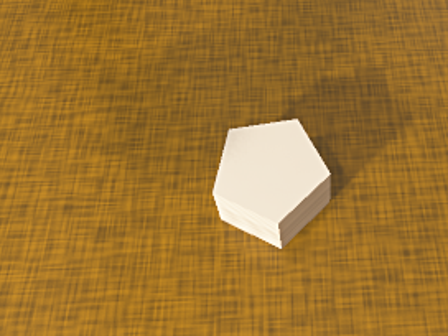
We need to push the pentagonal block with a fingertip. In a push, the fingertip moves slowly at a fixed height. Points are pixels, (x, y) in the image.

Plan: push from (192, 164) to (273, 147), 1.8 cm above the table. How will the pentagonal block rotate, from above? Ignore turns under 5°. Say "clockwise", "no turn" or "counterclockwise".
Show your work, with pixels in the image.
In the image, it goes mostly right.
The center of mass is at (271, 180).
The push's line passes above the center of mass.
Pushing right, above the center of mass, turns it clockwise.
Answer: clockwise
